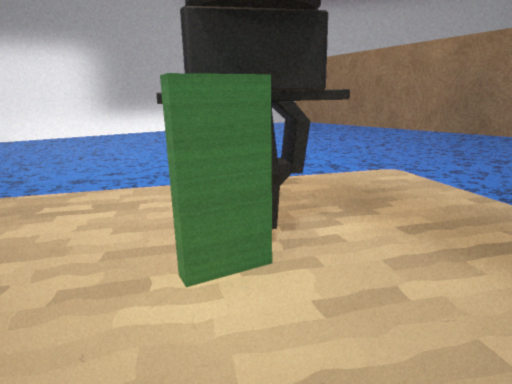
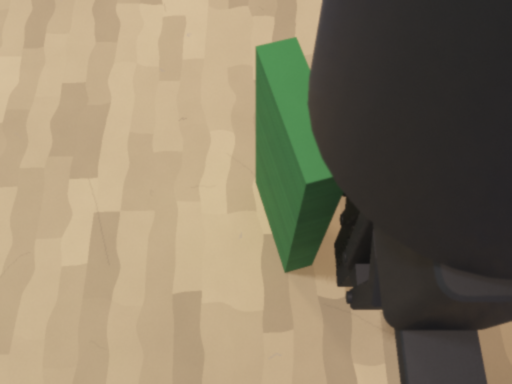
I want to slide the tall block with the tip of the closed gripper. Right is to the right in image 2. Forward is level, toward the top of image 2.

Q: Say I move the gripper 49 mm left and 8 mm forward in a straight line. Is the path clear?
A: No.
